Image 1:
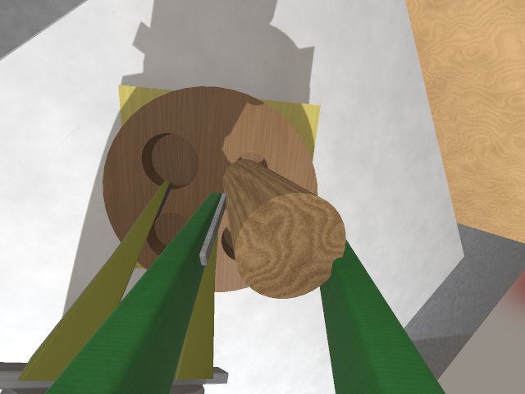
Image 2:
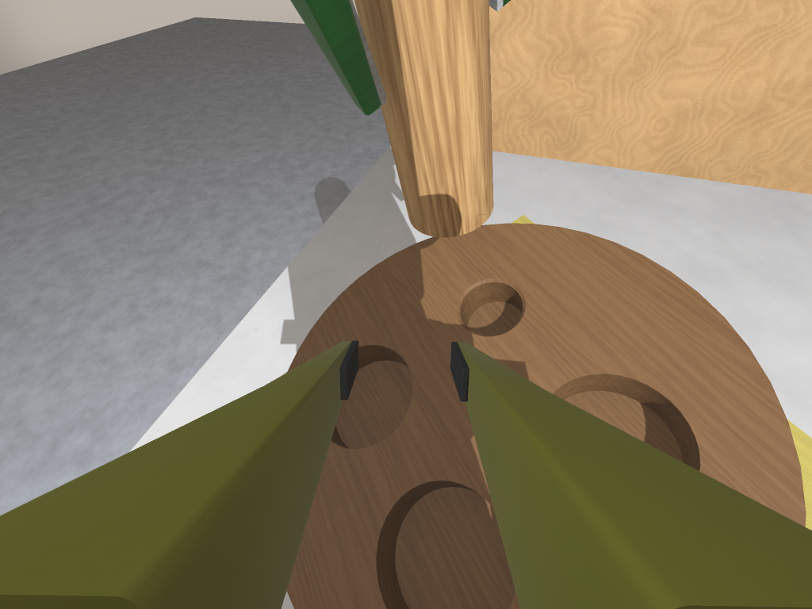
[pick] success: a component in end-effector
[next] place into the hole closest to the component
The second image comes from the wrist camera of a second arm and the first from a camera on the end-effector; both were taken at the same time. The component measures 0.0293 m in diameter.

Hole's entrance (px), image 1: (251, 168)
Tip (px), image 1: (245, 182)
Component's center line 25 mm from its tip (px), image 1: (251, 190)
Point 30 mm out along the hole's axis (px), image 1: (251, 172)
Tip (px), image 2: (450, 208)
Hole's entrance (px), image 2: (490, 306)
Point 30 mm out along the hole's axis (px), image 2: (479, 271)
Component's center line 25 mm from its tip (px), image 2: (440, 140)
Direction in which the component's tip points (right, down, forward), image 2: [0.20, 0.60, 0.78]
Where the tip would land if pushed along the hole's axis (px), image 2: (484, 311)
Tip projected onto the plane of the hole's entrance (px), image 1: (247, 168)

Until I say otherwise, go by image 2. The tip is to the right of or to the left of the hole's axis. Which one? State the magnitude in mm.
Left, 3.6 mm

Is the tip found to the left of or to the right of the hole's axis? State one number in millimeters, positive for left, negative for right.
+3.6

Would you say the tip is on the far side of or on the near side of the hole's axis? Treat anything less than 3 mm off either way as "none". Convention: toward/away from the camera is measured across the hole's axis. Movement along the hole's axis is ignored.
none

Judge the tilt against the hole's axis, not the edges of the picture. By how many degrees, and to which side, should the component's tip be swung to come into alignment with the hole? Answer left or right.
8 degrees, right

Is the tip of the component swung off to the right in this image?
No.

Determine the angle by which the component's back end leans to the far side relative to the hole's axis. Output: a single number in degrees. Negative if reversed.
+3

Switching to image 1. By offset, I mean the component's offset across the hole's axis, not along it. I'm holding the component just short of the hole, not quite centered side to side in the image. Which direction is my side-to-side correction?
Rightward.

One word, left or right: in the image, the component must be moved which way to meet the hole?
right
